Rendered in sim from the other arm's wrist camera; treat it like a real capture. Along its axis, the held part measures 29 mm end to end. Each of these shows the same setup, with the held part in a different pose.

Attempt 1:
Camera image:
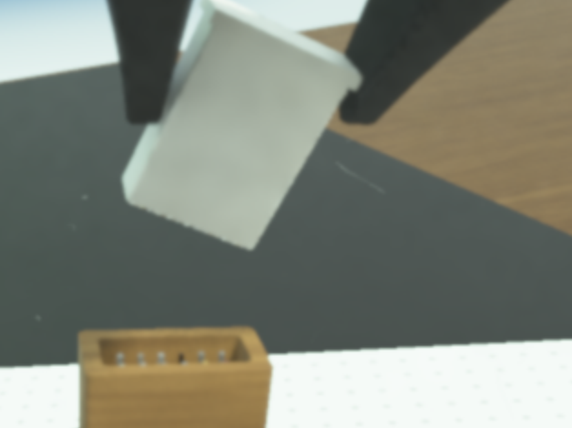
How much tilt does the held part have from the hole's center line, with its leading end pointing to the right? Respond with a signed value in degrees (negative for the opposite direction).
-23
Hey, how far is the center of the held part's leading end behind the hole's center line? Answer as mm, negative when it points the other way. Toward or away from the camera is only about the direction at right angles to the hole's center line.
14.6
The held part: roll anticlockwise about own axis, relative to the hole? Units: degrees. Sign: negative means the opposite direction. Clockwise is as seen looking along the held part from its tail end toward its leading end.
-1
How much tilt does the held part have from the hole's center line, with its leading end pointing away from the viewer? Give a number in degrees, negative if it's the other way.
4
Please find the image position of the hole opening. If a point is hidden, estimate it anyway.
[173, 349]
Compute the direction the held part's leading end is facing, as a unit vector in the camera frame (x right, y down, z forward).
[-0.41, 0.75, 0.51]
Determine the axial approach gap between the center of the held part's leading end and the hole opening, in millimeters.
15.4

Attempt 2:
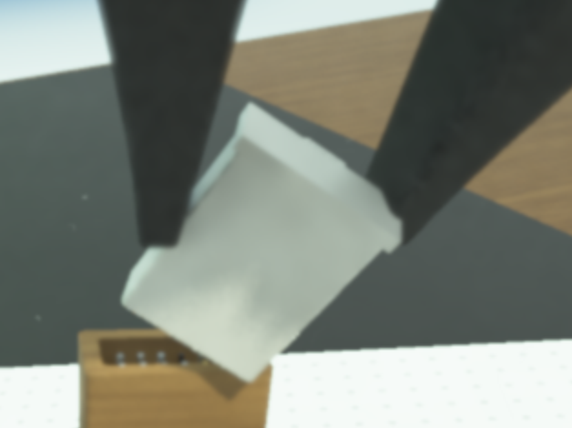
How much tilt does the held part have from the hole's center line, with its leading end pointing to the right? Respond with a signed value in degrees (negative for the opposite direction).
-30
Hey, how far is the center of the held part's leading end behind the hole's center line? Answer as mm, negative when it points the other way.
-4.8
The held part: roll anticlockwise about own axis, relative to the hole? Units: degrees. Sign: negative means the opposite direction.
-15
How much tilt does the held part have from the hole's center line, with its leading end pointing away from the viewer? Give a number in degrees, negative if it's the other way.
15
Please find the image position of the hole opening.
[173, 349]
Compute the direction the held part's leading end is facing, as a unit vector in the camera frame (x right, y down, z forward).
[-0.49, 0.60, 0.63]
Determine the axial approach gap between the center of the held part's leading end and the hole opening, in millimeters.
6.0

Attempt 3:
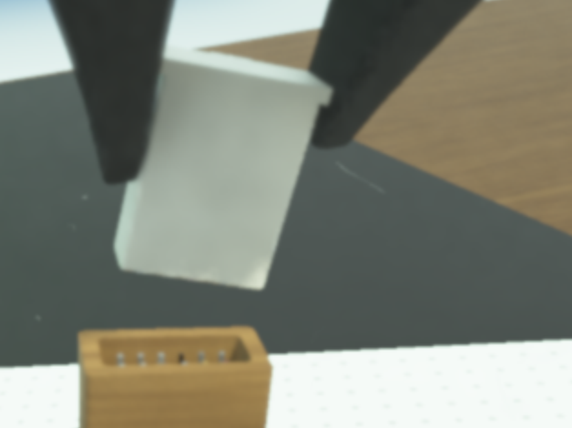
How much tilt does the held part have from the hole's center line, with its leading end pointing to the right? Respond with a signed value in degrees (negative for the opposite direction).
-10
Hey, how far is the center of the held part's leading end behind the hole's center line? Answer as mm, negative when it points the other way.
5.6
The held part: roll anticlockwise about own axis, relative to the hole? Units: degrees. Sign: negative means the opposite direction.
0
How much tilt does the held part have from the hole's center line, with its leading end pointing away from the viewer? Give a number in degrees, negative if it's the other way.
0
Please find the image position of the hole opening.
[173, 349]
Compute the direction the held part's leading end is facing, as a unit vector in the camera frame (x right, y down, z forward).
[-0.20, 0.85, 0.48]
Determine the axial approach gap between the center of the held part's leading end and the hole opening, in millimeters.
10.4

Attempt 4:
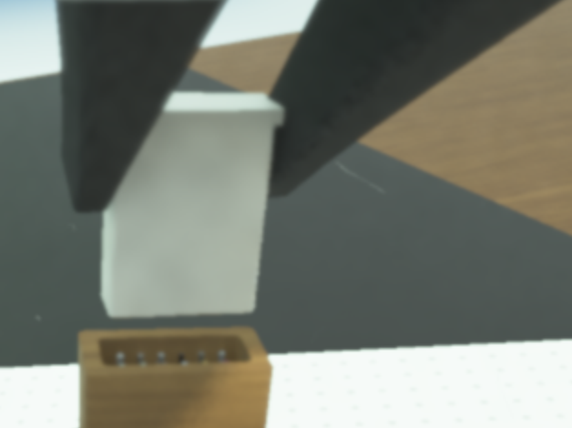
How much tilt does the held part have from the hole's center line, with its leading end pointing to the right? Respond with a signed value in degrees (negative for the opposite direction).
0
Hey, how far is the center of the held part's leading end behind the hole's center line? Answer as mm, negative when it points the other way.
4.2
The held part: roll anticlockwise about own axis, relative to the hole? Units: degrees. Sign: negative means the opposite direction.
3
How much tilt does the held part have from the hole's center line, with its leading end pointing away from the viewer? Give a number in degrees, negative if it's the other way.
0
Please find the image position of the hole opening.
[173, 349]
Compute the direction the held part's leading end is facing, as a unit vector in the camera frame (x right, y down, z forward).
[-0.03, 0.88, 0.48]
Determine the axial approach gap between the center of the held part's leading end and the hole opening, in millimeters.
5.4

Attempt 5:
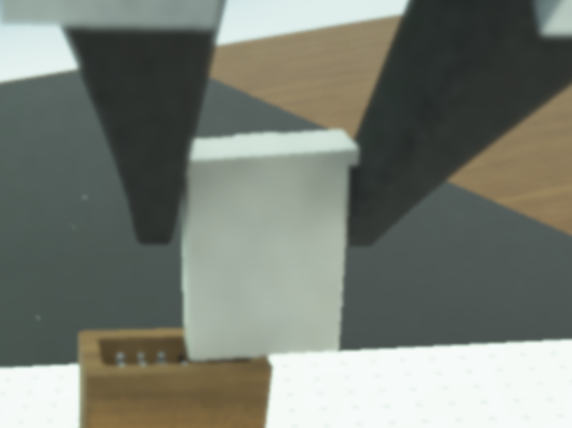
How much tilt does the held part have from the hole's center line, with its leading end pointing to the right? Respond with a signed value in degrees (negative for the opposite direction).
5
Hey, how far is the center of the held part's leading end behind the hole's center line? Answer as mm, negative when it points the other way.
2.2
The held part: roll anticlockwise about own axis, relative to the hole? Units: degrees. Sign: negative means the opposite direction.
-4
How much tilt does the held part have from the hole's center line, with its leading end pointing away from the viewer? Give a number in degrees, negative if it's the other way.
2
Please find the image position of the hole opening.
[173, 349]
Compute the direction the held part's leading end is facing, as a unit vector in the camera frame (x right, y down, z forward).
[0.06, 0.87, 0.49]
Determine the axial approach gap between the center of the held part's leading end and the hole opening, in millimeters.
1.1

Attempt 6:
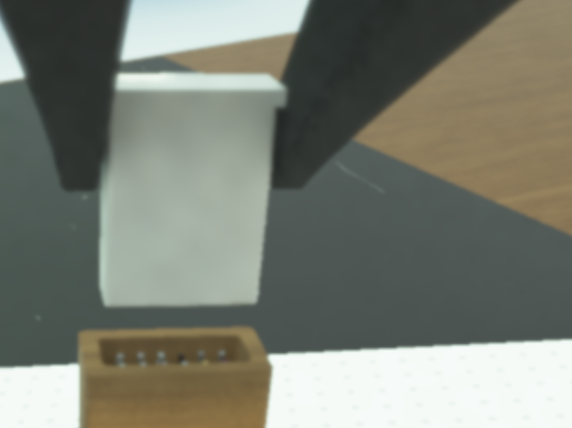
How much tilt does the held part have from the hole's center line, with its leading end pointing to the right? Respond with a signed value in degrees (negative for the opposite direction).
0
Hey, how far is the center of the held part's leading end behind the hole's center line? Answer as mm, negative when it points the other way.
0.0
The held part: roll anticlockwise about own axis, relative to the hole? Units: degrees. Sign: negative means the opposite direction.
0
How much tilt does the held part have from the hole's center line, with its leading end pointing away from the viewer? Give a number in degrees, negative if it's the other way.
0
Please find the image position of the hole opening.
[173, 349]
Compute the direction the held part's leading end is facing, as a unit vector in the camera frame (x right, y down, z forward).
[-0.02, 0.88, 0.47]
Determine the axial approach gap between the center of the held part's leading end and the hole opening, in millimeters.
8.7

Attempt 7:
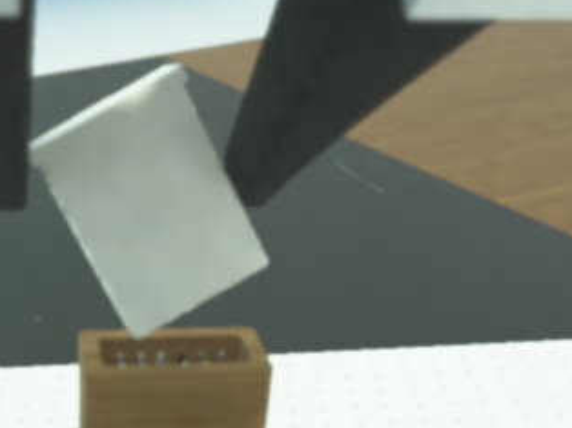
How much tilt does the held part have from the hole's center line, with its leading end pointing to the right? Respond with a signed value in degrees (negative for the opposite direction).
30
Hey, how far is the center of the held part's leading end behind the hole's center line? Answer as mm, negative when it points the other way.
0.7
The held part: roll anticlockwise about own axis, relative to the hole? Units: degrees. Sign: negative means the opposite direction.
7
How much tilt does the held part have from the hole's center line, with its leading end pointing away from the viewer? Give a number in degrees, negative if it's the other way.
-3
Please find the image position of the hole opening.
[173, 349]
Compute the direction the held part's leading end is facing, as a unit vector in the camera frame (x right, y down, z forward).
[0.47, 0.82, 0.34]
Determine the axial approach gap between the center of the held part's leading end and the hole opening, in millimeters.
8.3

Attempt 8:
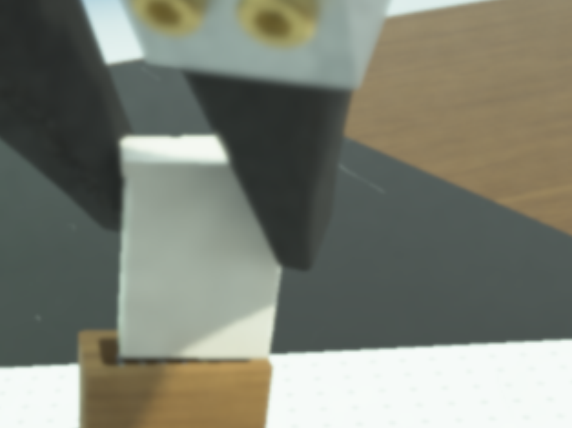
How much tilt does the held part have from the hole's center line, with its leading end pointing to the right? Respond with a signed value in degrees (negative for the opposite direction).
-1
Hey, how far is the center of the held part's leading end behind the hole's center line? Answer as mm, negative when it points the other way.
1.3
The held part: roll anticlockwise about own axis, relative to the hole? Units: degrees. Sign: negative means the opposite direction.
-3
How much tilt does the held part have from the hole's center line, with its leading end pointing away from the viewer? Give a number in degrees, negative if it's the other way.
4
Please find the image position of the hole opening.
[173, 349]
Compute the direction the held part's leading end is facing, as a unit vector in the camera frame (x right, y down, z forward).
[-0.03, 0.84, 0.54]
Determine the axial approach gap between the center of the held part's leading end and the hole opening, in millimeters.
0.5
